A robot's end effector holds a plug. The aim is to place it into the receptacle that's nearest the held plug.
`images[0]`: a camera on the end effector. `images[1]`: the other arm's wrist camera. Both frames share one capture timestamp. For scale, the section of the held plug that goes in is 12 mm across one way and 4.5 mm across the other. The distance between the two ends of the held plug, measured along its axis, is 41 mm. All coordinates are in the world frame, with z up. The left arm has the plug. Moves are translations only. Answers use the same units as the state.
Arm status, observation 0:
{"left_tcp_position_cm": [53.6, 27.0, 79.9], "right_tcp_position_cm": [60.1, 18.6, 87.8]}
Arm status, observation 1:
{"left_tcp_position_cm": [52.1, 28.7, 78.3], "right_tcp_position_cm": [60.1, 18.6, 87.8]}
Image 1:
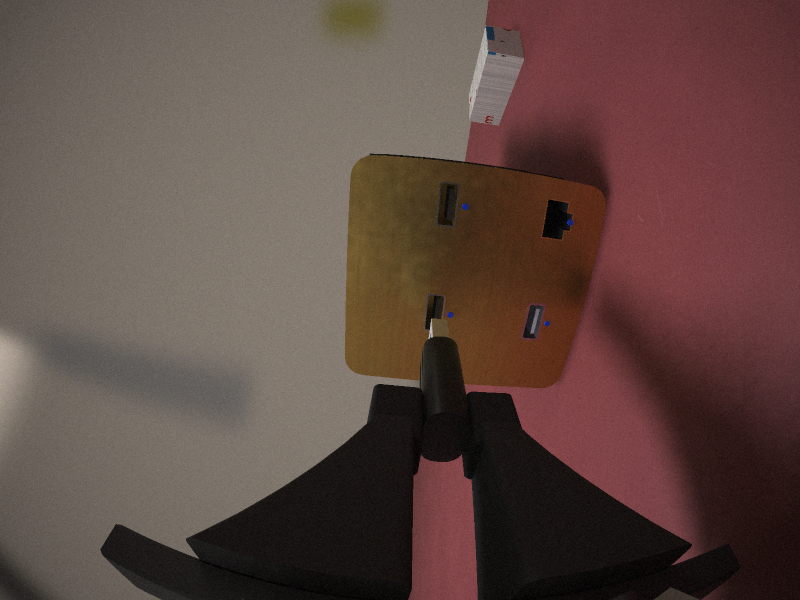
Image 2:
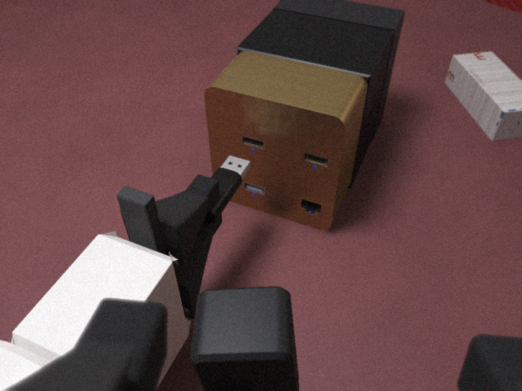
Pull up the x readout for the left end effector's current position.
52.1 cm
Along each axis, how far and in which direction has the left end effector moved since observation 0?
[-1.5, 1.7, -1.6]
